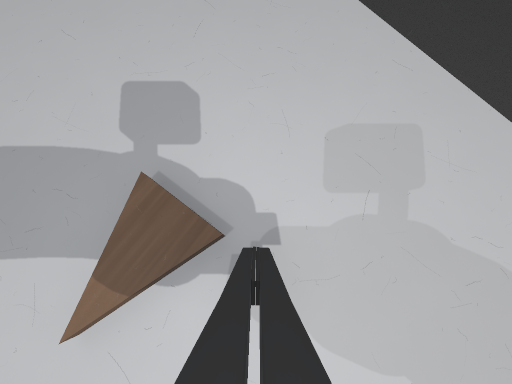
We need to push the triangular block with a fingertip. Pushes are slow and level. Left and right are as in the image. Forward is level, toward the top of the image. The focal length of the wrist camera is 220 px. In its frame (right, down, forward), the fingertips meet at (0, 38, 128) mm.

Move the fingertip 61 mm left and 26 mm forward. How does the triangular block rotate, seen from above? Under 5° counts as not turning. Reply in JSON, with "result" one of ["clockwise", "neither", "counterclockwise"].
{"result": "counterclockwise"}
